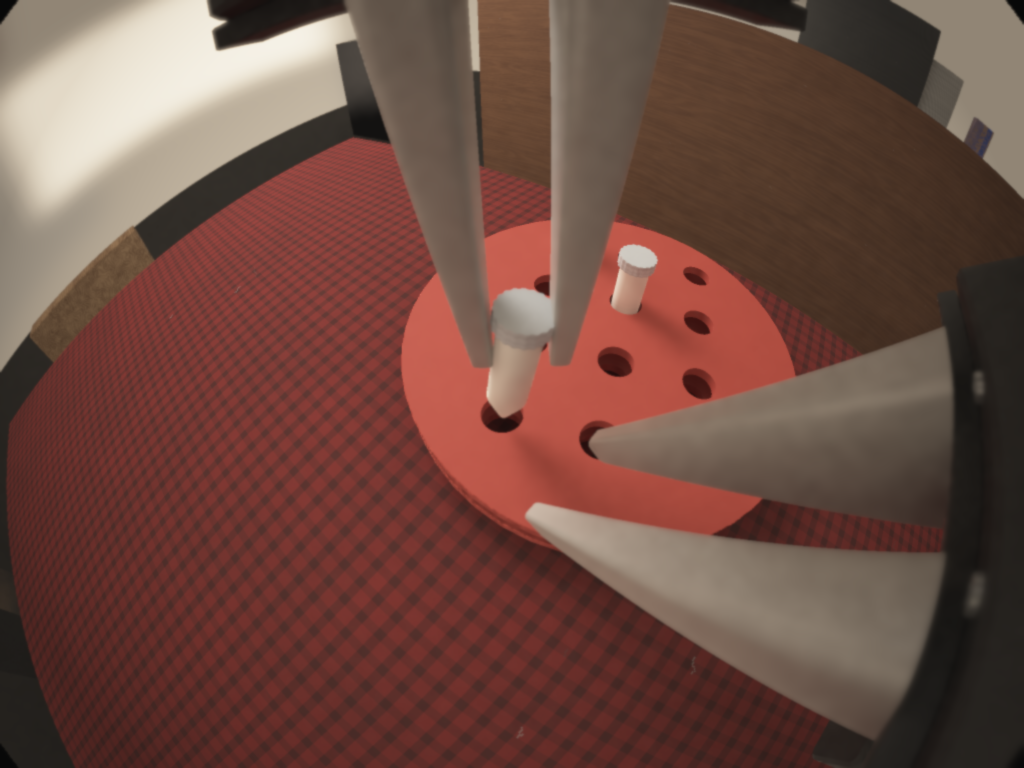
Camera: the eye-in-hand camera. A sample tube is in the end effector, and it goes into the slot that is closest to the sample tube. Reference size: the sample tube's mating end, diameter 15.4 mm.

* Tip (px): [503, 413]
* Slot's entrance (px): [502, 413]
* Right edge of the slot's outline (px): [523, 412]
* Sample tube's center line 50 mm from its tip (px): [521, 329]
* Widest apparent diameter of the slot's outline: 43 px
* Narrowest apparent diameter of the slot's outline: 37 px
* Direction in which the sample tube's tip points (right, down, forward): [-0.13, 0.57, 0.81]
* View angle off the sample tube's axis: 31 degrees
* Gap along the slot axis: 7.2 mm
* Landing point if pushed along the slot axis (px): [503, 421]
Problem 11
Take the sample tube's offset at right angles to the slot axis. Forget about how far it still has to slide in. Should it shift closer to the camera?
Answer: No
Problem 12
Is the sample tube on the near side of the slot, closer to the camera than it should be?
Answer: Yes
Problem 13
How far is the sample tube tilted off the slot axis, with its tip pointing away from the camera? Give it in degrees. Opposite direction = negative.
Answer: 0
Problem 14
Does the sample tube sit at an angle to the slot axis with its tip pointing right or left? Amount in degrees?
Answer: Left, 7 degrees
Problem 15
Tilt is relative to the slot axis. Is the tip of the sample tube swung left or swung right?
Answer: It's swung left.
